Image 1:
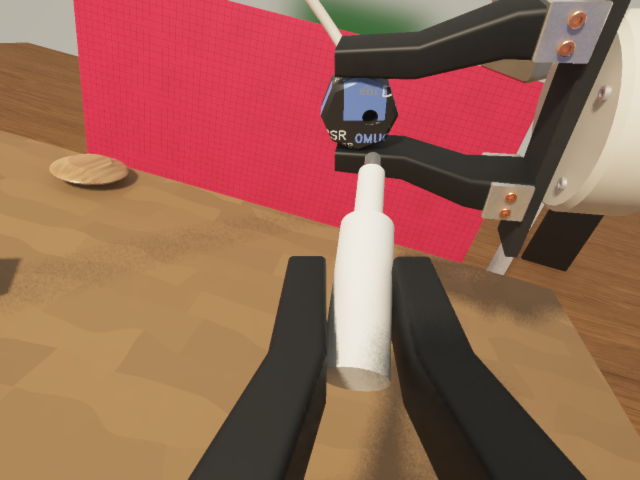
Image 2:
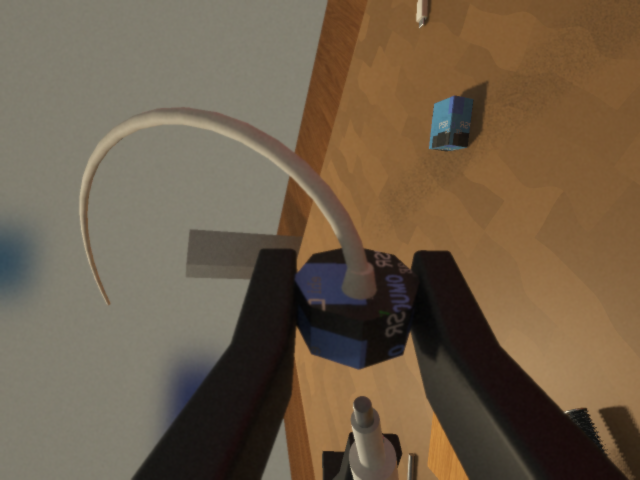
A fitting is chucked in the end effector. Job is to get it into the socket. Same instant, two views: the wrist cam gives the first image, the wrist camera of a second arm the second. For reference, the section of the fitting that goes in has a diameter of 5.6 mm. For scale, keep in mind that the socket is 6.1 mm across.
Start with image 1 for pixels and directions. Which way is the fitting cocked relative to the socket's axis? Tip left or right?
Right
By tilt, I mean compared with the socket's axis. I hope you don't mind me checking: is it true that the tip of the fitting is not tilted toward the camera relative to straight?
No
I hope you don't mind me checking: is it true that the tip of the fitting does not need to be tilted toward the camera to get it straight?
Yes
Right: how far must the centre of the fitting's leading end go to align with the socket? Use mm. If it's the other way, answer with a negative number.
0.7
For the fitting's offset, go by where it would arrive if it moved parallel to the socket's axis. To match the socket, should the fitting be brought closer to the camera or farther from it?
Closer
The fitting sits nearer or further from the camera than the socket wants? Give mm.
Further, 3.6 mm.
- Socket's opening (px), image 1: x=370, y=117
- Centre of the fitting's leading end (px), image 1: x=373, y=158
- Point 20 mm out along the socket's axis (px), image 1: x=372, y=140
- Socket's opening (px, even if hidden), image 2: x=354, y=339
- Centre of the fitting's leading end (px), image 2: x=362, y=404
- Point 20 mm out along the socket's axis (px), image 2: x=350, y=390
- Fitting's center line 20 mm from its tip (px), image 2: x=368, y=438
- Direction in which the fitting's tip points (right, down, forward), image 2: [-0.17, -0.80, -0.57]
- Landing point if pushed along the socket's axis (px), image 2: x=369, y=339
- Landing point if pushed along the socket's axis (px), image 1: x=369, y=126
